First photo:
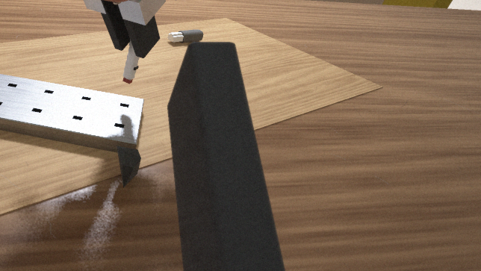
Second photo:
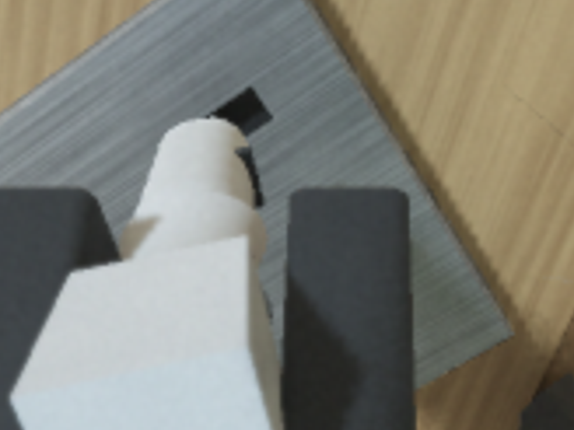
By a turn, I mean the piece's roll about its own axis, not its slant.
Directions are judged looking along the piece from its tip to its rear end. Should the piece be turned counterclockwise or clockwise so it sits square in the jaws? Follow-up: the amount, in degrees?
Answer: 10° counterclockwise

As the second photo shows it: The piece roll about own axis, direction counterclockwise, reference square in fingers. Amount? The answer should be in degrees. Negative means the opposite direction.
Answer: 10
